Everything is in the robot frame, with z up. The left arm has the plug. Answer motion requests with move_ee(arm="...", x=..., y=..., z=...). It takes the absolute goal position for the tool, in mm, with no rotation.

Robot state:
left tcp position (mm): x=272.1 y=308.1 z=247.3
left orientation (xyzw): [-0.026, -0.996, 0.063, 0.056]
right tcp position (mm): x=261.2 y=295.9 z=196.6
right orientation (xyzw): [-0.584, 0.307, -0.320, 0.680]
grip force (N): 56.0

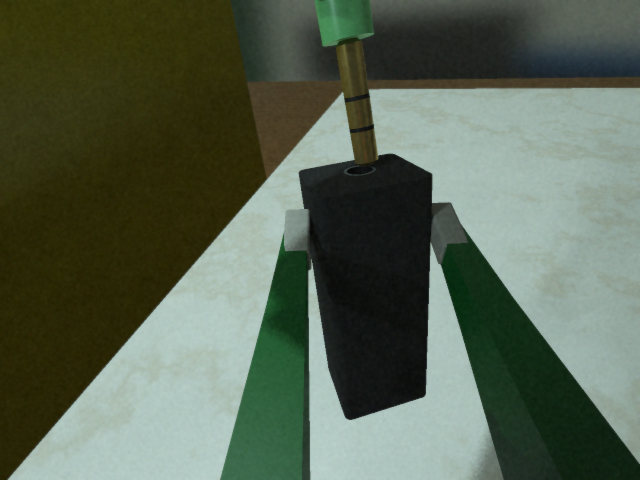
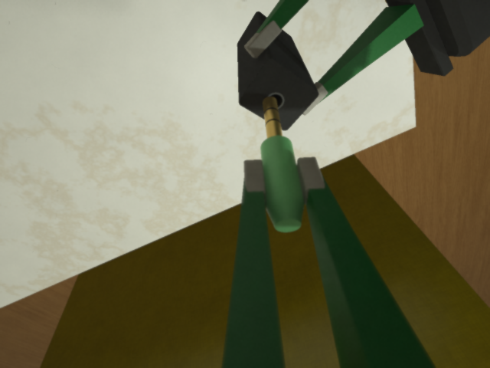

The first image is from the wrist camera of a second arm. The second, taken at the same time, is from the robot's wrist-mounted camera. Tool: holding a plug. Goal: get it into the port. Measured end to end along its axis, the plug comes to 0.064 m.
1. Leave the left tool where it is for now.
move_ee(arm="left", x=272.1, y=308.1, z=247.3)
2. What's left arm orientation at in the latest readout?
[-0.026, -0.996, 0.063, 0.056]
